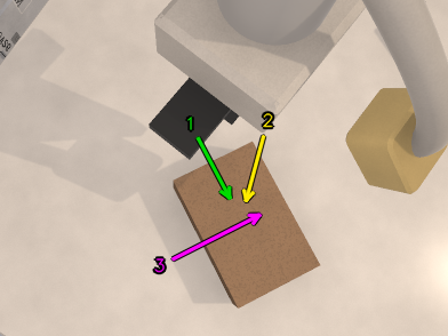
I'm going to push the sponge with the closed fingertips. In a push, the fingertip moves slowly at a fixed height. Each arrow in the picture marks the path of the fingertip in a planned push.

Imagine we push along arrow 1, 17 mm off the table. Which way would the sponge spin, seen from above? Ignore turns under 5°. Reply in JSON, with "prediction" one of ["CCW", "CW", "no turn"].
{"prediction": "no turn"}
